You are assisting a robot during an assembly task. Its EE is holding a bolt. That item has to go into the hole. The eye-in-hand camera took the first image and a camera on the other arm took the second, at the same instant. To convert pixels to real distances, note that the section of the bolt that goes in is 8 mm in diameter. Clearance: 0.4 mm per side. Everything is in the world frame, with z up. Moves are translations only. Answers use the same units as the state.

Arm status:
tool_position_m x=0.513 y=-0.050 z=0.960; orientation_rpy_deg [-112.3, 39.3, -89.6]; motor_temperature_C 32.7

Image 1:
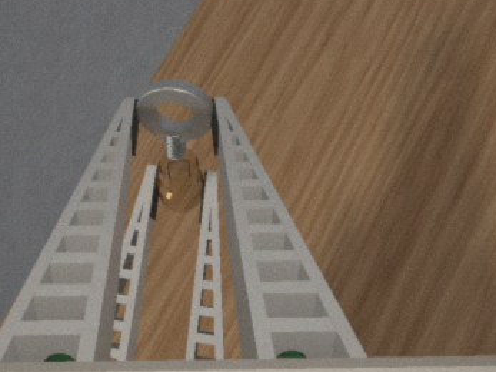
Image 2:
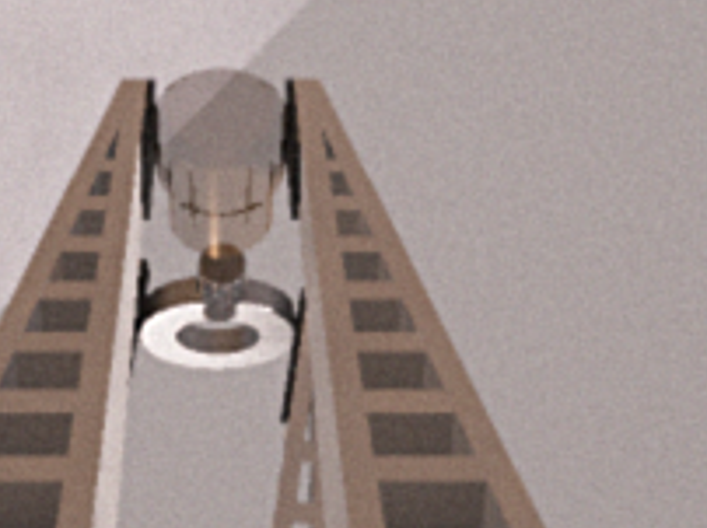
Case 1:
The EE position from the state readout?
x=0.513 y=-0.050 z=0.960
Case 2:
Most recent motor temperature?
32.7 C
